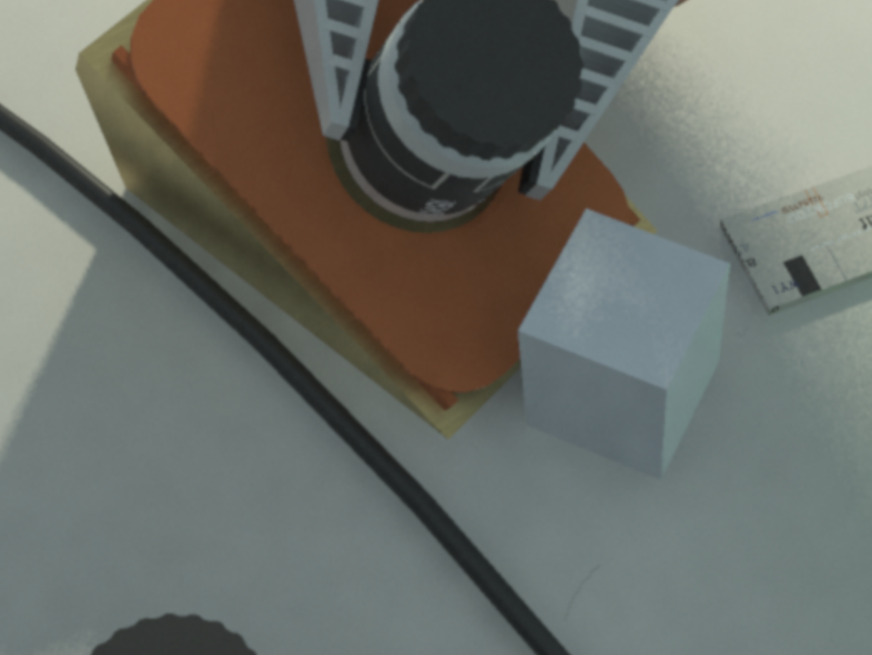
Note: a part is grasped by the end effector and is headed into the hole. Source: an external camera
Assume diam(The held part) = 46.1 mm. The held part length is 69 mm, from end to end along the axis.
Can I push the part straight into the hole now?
Yes. It's lined up and straight, so slide it straight in.
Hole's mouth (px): [420, 140]
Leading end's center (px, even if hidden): [421, 141]
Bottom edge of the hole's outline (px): [418, 231]
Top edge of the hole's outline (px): [422, 50]
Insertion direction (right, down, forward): [-0.38, 0.14, 0.92]
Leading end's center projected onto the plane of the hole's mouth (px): [421, 141]
